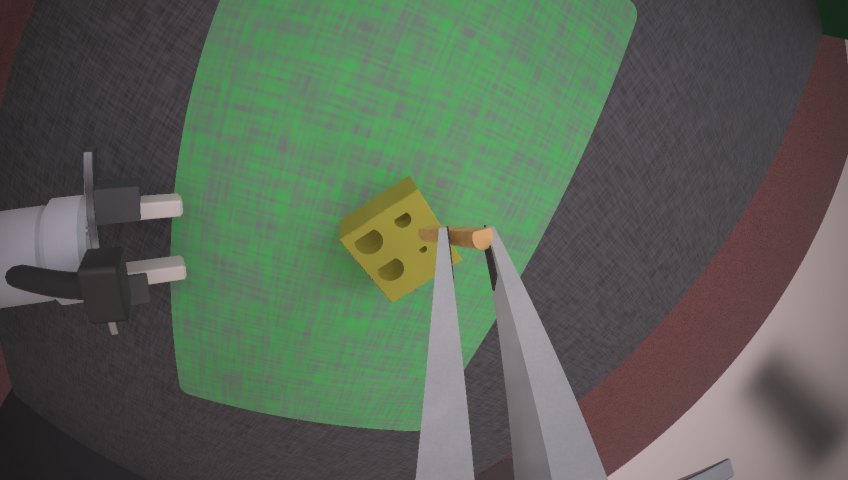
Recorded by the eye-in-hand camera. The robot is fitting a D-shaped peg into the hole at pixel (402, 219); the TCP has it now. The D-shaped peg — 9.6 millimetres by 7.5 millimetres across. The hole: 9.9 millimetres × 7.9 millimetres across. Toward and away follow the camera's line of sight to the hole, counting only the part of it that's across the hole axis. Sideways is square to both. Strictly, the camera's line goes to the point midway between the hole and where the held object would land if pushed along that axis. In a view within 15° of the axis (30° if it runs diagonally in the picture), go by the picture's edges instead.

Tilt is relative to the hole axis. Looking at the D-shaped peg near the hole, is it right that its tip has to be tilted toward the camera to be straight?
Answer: Yes

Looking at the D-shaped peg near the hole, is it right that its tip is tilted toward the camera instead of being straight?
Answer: No

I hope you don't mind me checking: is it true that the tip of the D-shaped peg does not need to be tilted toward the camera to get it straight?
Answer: No

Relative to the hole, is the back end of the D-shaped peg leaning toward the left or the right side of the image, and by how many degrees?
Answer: Toward the right side, 21.0 degrees

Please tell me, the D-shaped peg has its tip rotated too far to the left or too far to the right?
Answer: Too far to the left.

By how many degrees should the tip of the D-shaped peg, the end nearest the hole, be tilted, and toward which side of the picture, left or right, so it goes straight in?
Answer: 21.0° to the right

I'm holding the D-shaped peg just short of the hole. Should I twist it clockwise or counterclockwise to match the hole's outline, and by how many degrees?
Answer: Counterclockwise, 26.7 degrees.

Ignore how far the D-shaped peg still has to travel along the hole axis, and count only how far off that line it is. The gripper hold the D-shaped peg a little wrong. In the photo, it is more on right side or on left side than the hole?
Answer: Right side

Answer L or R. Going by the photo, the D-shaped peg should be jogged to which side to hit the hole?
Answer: L

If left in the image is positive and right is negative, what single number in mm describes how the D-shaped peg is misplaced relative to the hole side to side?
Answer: -9 mm

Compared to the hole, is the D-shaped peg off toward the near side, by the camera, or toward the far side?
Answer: Toward the near side, 3 mm.

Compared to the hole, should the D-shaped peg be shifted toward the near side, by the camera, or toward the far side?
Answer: Toward the far side, 3 mm.
